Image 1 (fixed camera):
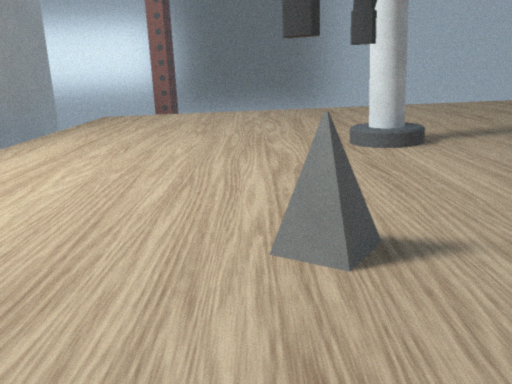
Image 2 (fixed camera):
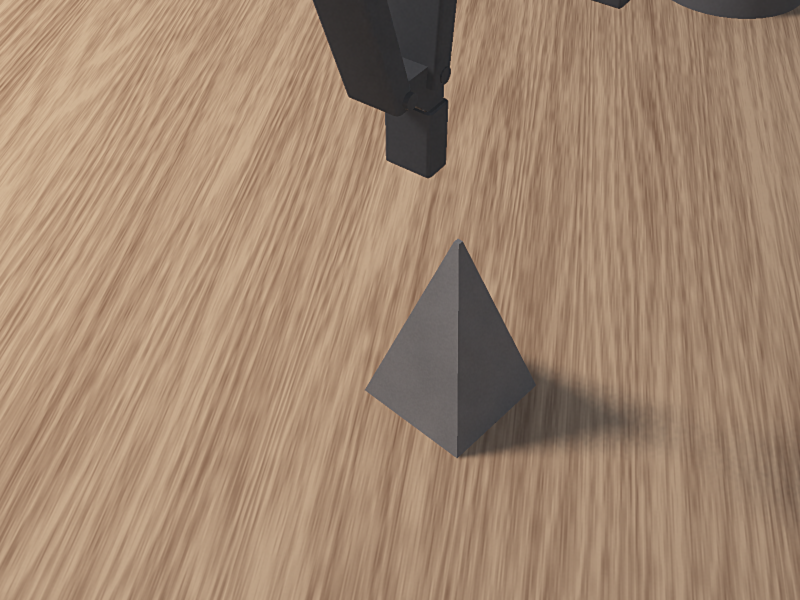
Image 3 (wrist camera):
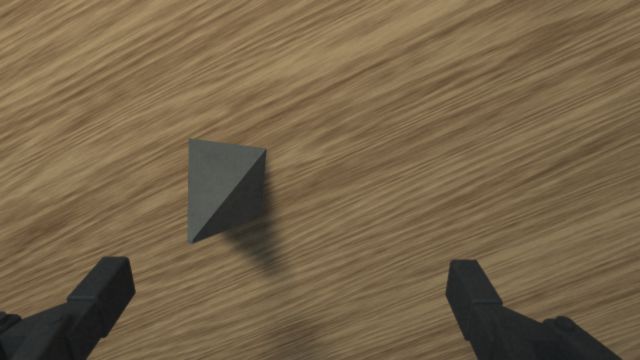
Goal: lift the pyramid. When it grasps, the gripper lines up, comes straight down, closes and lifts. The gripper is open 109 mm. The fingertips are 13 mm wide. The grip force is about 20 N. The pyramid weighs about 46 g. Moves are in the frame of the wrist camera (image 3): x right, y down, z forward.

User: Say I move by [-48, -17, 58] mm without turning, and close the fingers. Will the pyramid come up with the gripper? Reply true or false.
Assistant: true
